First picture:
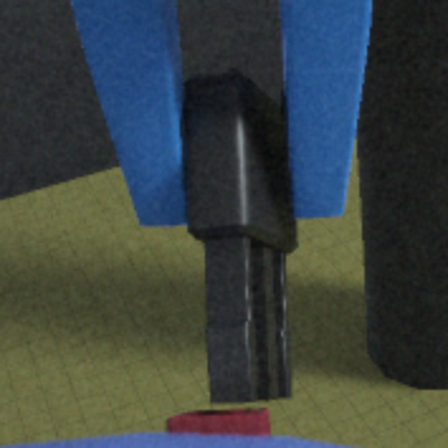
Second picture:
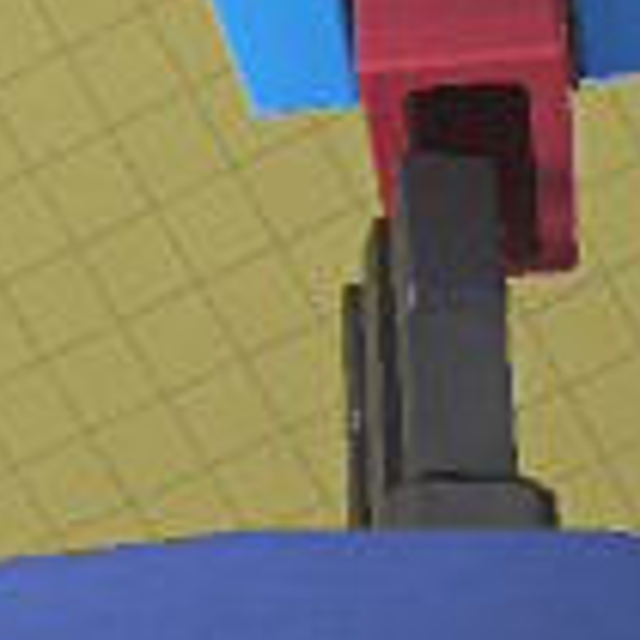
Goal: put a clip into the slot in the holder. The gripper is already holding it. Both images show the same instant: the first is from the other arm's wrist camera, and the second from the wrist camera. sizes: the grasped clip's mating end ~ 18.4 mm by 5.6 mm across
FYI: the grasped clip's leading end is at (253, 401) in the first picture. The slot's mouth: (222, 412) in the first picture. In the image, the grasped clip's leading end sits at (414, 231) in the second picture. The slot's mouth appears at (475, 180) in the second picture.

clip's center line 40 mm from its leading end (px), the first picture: (239, 102)
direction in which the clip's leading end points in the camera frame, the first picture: [0.04, 0.98, -0.22]
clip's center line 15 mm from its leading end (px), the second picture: (426, 465)
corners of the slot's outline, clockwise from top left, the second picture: (398, 88), (528, 77), (542, 260), (429, 269)
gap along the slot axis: 1 mm
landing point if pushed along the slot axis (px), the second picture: (413, 214)
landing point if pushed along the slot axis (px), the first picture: (254, 410)
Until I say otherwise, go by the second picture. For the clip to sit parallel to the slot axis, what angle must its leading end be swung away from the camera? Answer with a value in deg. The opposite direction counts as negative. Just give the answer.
0
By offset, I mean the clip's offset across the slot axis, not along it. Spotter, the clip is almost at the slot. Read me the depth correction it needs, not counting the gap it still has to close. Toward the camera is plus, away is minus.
+3 mm
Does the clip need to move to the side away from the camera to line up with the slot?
No
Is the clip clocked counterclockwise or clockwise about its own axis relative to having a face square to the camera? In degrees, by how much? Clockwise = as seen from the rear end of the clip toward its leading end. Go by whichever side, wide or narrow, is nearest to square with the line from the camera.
clockwise, 14 degrees
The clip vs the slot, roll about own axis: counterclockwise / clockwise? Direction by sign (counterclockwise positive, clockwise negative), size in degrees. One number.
-17
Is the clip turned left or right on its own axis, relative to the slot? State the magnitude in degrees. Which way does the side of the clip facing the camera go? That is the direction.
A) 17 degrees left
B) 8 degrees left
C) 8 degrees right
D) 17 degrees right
D
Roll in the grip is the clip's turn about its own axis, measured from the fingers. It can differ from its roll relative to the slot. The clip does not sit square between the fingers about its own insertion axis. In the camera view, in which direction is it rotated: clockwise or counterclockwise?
Clockwise
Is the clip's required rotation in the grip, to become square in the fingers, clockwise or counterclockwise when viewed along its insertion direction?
Counterclockwise
